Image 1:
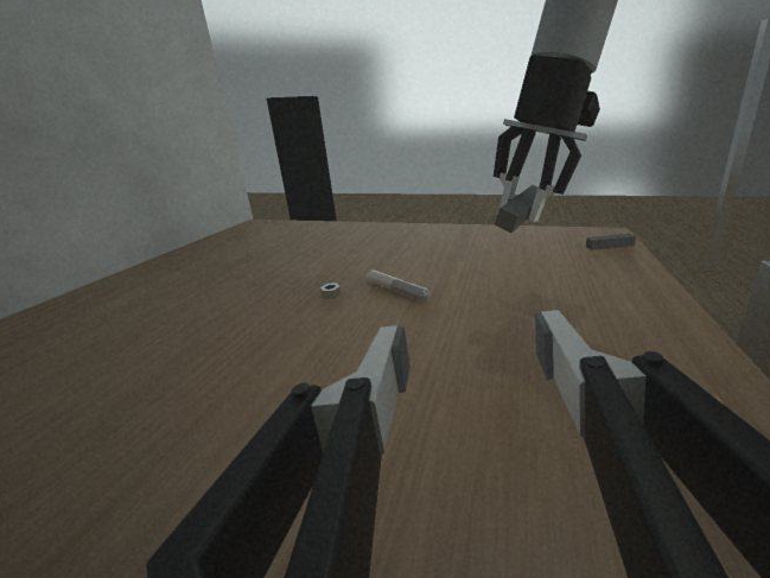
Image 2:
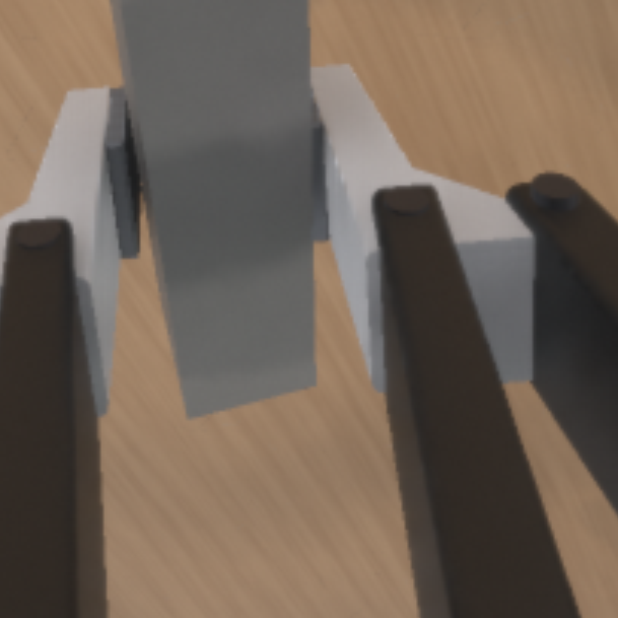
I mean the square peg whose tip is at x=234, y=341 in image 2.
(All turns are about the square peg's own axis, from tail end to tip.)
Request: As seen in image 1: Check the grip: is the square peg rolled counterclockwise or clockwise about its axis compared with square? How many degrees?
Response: clockwise, 10°
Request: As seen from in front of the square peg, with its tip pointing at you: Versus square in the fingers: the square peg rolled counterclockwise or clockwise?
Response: clockwise
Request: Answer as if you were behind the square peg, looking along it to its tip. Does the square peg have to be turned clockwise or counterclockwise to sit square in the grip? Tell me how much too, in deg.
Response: clockwise, 10°
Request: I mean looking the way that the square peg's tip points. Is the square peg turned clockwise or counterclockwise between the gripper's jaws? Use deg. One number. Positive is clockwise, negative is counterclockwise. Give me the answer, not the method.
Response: -10
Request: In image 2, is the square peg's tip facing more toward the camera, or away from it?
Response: away
